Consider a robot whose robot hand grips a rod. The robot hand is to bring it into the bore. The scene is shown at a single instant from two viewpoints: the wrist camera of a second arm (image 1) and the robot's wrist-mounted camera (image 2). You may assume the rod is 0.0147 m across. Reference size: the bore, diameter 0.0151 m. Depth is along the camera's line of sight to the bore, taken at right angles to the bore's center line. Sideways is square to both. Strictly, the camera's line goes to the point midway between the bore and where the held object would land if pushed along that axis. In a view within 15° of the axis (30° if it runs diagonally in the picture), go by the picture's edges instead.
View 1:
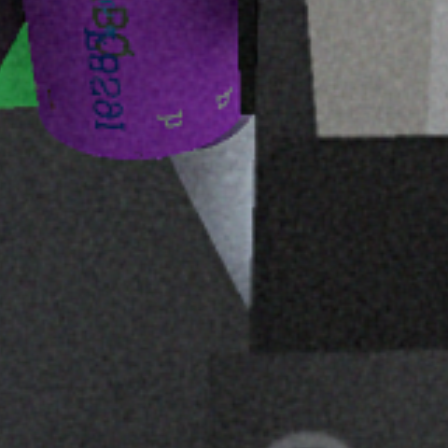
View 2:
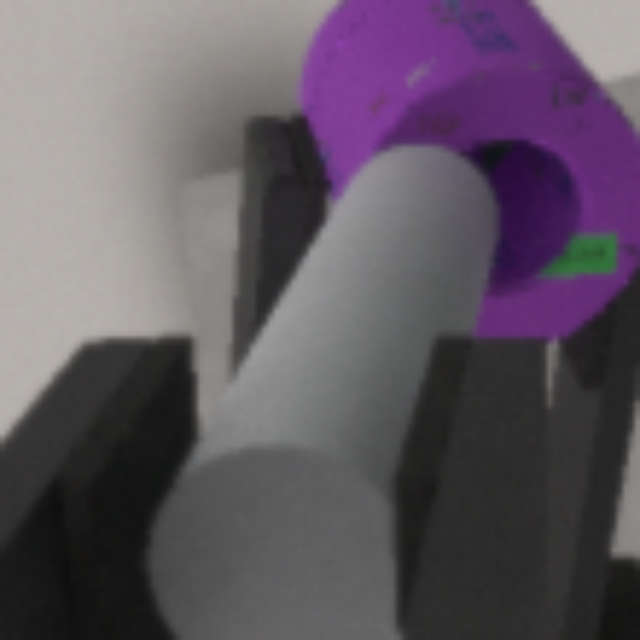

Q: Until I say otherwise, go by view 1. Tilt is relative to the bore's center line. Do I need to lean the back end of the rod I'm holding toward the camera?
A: Yes.
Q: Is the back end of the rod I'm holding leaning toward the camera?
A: No.
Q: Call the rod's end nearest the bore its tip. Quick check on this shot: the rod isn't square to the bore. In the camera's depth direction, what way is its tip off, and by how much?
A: Toward the camera, 5°
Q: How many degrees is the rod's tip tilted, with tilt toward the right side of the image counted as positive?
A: -17°
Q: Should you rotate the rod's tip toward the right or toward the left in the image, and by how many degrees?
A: Toward the right, 17°
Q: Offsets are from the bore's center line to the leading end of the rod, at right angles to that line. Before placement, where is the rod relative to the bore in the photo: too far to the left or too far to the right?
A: It's too far to the right.
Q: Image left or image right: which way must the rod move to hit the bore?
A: Image left
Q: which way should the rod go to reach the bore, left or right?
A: left
